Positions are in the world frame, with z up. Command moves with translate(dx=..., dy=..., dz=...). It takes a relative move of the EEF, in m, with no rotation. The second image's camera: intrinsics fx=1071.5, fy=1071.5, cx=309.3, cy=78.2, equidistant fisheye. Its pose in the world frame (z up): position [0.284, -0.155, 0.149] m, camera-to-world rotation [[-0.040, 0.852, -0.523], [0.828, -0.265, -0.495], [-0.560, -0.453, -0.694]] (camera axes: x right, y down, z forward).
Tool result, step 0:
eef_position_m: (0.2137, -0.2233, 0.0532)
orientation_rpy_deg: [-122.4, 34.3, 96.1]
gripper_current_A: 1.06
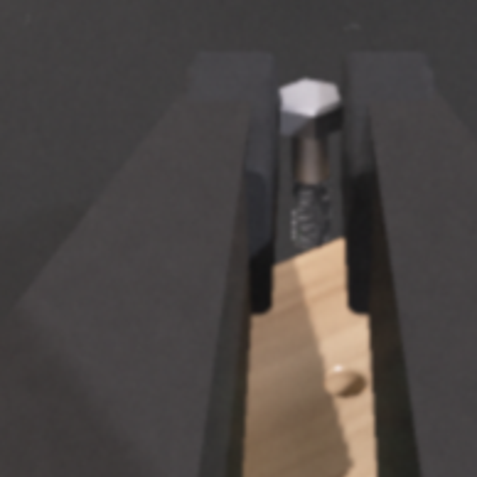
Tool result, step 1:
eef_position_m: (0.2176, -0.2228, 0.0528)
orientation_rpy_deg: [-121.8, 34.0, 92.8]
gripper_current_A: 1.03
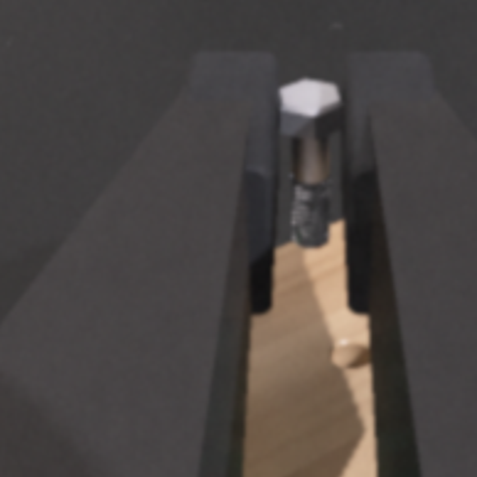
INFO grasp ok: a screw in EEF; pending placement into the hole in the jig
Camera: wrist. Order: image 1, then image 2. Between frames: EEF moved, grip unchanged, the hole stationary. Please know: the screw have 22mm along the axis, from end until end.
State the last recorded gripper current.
1.03 A
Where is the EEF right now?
(0.2176, -0.2228, 0.0528)
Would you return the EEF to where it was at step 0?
translate(dx=-0.0039, dy=-0.0005, dz=0.0004)
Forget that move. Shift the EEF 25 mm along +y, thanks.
translate(dx=0.0000, dy=0.0250, dz=0.0000)
